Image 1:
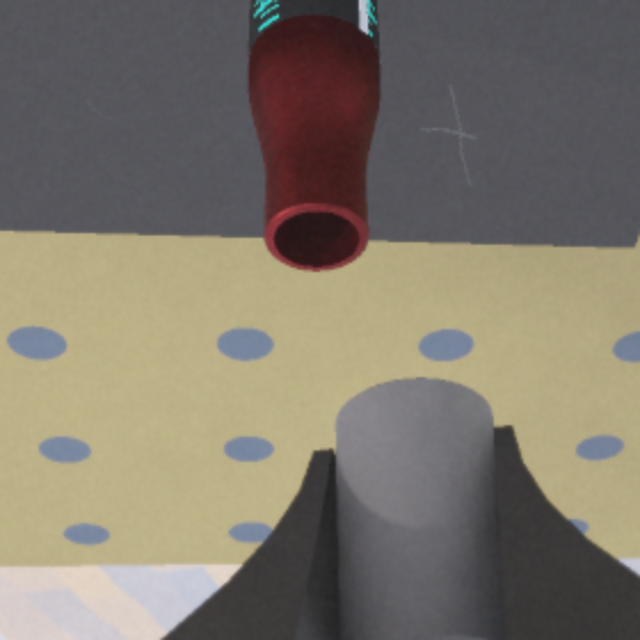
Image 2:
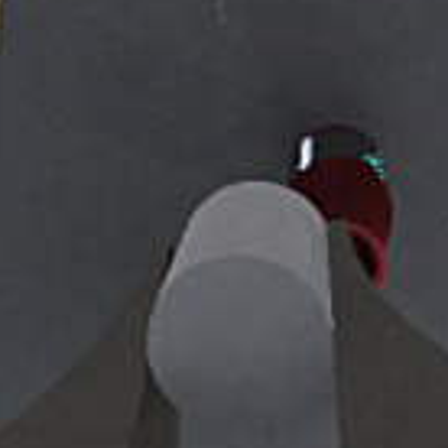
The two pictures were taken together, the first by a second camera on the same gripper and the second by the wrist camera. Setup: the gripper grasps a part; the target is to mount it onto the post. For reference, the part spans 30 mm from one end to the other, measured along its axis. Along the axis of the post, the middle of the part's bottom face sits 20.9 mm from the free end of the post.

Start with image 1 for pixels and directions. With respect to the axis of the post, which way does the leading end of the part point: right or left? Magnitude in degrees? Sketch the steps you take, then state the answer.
Leading end at x=414, y=420
20 mm back along its center line: x=425, y=582
If it were straight, that would be at x=425, y=582
The difference has a component of 0.0 px left
At about 9.52 px/mm, that's 0.0 / 9.52 = 0.0 mm
Its tail end leans asin(0.0 / 20) = 0° that way
So: 0°

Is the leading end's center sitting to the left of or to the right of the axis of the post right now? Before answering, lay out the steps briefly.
Leading end at x=414, y=420, post at x=316, y=239
Gap along the axis ≈ 20.9 mm
Pushed straight on, it lands at x=404, y=278
Its miss has a component of 86.2 px right
Scale that way ≈ 8.19 px/mm
Offset = 86.2 / 8.19 = 10.5 mm
So: Right

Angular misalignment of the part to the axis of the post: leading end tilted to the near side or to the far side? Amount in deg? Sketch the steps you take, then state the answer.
If it were straight, the part would be seen about 58° from end-on
It's seen about 58° from end-on
Its tail end leans 58 - 58 = 0°
So: 0°

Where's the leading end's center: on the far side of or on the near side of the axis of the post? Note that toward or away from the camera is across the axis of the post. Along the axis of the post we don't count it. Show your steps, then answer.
Image 1: leading end at x=414, y=420, post at x=316, y=239
Image 2: leading end at x=257, y=253, post at x=340, y=266
Let g be the gap along the axis, d the offset away from image 1's camera, and s the offset to the right in image 1
s ≈ 10.5 mm
In image 1 it looks 20.8 mm out along the axis: 0.76 g + 0.65 d - 0.03 s = 20.8
In image 2 it looks -1.8 mm out along the axis: 0.31 g - 0.95 d - 0.06 s = -1.8
Solving: g = 20.9 mm, d = 8.1 mm
So: Far side
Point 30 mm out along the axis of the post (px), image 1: x=319, y=457
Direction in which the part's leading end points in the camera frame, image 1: [-0.06, -0.79, 0.60]
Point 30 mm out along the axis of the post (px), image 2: x=343, y=347
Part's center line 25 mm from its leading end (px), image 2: x=243, y=328
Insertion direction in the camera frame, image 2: [0.06, -0.18, 0.98]
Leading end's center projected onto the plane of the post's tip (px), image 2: x=265, y=208
